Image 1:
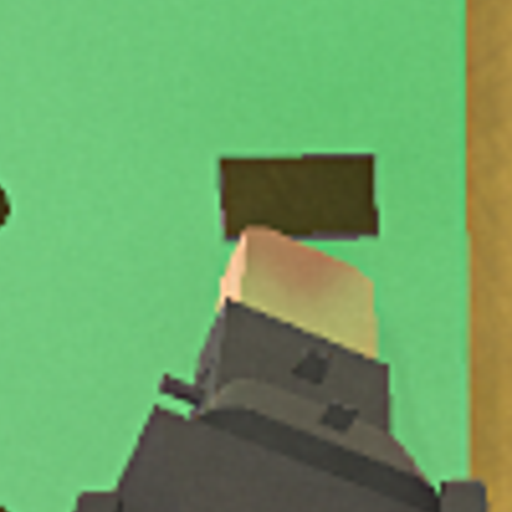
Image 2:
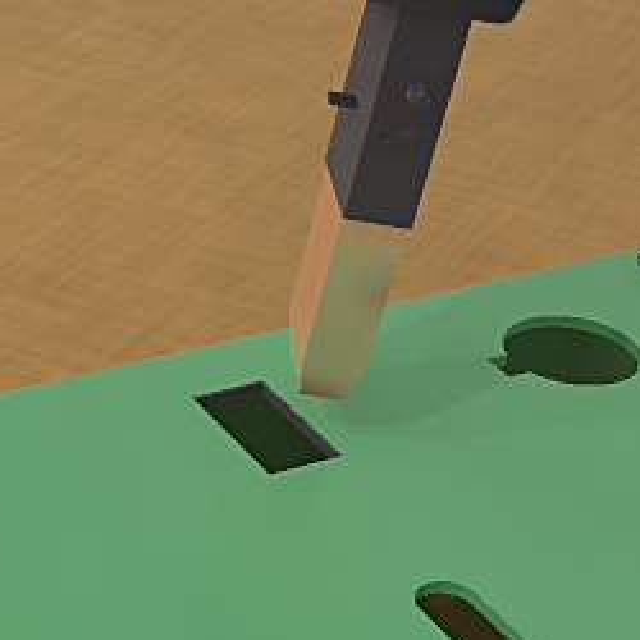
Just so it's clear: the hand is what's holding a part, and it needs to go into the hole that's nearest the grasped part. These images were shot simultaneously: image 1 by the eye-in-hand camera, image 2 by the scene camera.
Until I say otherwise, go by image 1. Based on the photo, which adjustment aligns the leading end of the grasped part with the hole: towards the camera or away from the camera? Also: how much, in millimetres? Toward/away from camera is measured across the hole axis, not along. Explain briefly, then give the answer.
Image 1: tip at x=298, y=264, hole at x=298, y=198
Image 2: tip at x=316, y=376, hole at x=265, y=425
Let g be the gap along the axis, d the offset away from image 1's camera, and s the offset to the right in image 1
s ≈ 1.3 mm
In image 1 it looks 7.6 mm out along the axis: 0.25 g + 0.97 d - 0.01 s = 7.6
In image 2 it looks 6.7 mm out along the axis: 0.85 g + 0.21 d + 0.49 s = 6.7
Solving: g = 5.5 mm, d = 6.4 mm
So: Towards, 6.4 mm
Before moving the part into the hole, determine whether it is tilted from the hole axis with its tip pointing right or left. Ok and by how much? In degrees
Left, 3°
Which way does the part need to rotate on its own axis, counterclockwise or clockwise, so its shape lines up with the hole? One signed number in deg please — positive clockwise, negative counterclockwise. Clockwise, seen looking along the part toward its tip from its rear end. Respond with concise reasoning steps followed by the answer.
Across its tip, its midline runs from x=254, y=245 to x=341, y=283
Matched to the hole, that would run from x=250, y=265 to x=346, y=263
So it's rolled about 27° clockwise
So: -27
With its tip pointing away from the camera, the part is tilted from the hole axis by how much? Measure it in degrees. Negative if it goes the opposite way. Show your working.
If it were straight, the part would be seen about 17° from end-on
It's seen about 26° from end-on
Its rear end leans 26 - 17 = 9° away from the camera, so its tip points towards the camera
So: -9
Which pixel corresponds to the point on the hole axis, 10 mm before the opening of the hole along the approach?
x=294, y=220
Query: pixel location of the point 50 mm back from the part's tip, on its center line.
x=287, y=492
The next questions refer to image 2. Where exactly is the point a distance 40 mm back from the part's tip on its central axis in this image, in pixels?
x=403, y=57
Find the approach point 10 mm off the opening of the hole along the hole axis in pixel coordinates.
x=274, y=356
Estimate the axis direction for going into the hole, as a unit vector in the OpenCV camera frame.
[-0.02, 0.78, 0.62]
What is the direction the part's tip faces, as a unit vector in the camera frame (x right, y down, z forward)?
[-0.15, 0.82, 0.55]
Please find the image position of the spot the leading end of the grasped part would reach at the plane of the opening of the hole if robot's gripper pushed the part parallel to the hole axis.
x=311, y=414
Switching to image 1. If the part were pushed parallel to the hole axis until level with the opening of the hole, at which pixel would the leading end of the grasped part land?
x=300, y=251
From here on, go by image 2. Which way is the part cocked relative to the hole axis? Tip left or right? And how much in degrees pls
Left, 7°
